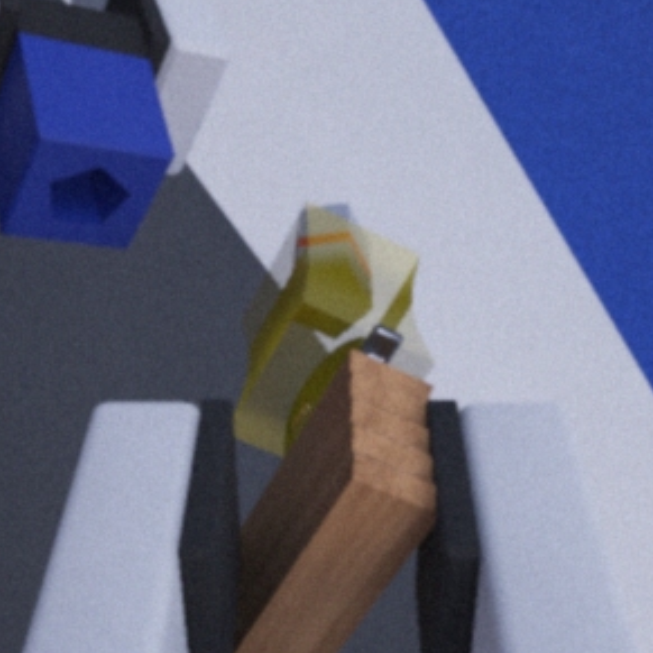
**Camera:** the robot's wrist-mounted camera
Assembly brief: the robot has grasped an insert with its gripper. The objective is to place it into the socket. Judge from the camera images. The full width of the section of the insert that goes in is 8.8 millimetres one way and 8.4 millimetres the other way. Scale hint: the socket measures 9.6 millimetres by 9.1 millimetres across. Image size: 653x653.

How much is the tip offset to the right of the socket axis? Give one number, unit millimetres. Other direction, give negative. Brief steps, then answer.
Tip at (329, 226), socket at (87, 197)
Gap along the axis ≈ 7.5 mm
Pushed straight in, it lands at (312, 179)
Its miss has a component of 221.9 px to the right
Scale that way ≈ 8.6 px/mm
Offset = 221.9 / 8.6 = 25.8 mm
So: 25.8
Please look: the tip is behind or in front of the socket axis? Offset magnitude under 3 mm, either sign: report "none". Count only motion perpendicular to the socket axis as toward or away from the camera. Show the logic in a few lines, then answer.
Tip at (329, 226), socket at (87, 197)
Gap along the axis ≈ 7.5 mm
Pushed straight in, it lands at (312, 179)
Its miss has a component of 42.2 px away from the viewer
Scale that way ≈ 5.82 px/mm
Offset = 42.2 / 5.82 = 7.3 mm
So: behind
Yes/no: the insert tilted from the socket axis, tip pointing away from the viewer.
yes
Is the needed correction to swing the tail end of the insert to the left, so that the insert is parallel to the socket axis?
no
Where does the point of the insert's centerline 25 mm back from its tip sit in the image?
(329, 337)
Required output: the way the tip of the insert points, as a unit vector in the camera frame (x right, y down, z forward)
[0.02, -0.57, 0.82]
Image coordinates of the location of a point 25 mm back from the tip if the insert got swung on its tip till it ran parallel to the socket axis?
(391, 405)
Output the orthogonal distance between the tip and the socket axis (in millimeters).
26.8
